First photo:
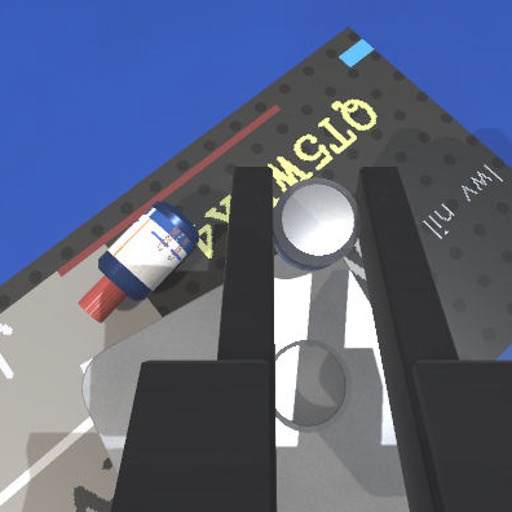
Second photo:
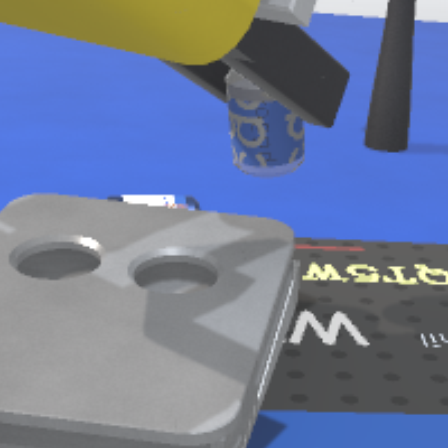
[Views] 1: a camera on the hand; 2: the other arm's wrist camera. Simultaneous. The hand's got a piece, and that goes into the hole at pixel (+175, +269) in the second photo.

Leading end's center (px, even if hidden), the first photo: [308, 234]
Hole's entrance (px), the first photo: [308, 385]
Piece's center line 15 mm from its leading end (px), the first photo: [313, 226]
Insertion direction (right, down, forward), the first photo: [-0.07, 0.24, 0.97]
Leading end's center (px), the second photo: [269, 165]
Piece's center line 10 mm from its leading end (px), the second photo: [267, 129]
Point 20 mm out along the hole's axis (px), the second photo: [171, 196]
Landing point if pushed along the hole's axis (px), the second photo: [268, 218]
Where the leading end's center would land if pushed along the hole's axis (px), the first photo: [301, 244]
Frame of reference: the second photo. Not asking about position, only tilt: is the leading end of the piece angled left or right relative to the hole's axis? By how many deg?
5 deg right
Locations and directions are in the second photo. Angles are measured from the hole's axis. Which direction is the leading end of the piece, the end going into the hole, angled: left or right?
right
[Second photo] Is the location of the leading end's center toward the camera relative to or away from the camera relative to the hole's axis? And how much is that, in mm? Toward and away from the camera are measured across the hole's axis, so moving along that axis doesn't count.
32 mm away
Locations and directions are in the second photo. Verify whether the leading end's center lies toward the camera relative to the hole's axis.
No
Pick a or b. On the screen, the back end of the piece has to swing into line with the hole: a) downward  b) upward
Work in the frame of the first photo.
b
